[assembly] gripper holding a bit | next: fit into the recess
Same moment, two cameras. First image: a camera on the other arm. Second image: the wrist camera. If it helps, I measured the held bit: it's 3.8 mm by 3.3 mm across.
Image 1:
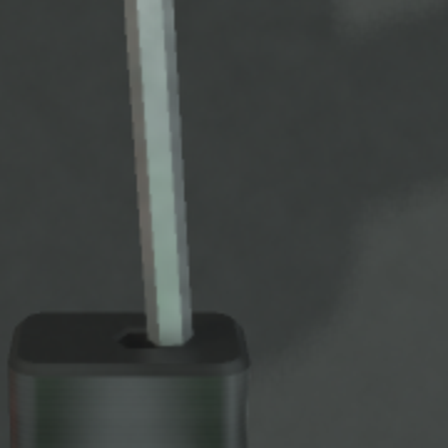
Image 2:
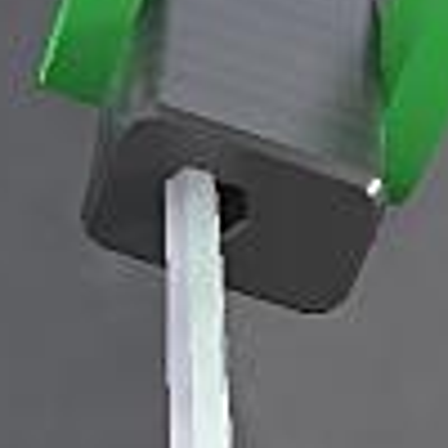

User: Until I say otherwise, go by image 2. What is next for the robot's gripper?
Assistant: Tilt the bit's back end 4° left, pivoting on its tip. Turn it 2° clockwise, as seen from its back end. Shift the bit 2 mm right and 2 mm farther from the camera. Then guide it straight in.
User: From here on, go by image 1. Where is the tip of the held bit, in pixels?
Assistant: (170,339)
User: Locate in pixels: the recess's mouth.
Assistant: (142,337)
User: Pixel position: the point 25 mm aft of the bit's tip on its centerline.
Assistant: (151,52)
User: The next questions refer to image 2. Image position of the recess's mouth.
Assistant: (218,209)
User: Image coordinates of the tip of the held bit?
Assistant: (191,188)
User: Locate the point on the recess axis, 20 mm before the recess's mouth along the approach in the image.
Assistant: (205,362)
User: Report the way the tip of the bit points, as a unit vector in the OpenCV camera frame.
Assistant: [-0.03, -0.46, 0.89]
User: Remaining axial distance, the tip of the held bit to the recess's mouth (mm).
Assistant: 0 mm
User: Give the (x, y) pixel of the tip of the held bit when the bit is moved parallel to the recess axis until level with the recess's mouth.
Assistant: (191,186)
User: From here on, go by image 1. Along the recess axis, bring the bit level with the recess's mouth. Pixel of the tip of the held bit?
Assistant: (170,342)
